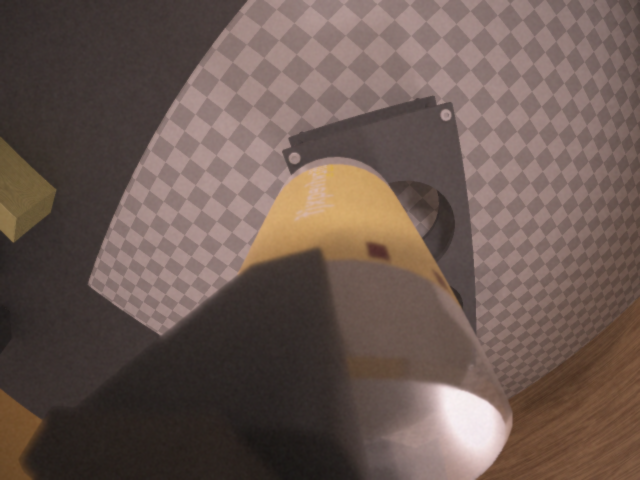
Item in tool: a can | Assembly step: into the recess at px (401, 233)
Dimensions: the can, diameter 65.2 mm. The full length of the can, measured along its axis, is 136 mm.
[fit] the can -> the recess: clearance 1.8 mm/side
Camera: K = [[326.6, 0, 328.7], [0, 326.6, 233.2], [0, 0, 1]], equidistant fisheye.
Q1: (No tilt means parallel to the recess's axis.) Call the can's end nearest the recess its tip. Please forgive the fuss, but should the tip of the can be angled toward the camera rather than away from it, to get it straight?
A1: Yes

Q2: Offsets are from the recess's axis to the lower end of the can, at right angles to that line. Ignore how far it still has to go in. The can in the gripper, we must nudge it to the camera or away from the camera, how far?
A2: Away from the camera, 28.8 mm.

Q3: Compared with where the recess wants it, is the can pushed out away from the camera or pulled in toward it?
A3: Pulled in

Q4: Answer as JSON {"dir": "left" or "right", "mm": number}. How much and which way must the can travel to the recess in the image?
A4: {"dir": "right", "mm": 33.9}

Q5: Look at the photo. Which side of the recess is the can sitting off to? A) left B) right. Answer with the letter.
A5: A

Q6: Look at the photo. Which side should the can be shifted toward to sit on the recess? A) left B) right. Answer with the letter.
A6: B
